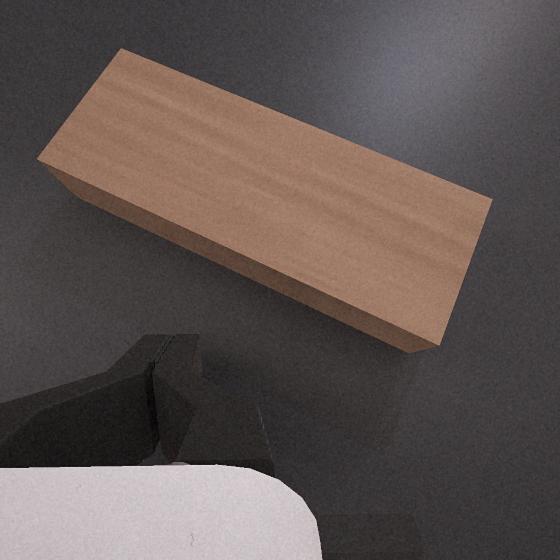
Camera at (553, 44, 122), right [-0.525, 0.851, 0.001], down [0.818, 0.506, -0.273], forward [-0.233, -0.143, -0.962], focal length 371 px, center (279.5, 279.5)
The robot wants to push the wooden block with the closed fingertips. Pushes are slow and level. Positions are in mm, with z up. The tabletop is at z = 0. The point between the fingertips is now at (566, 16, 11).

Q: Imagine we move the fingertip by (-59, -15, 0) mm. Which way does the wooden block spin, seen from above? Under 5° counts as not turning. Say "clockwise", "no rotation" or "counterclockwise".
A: clockwise
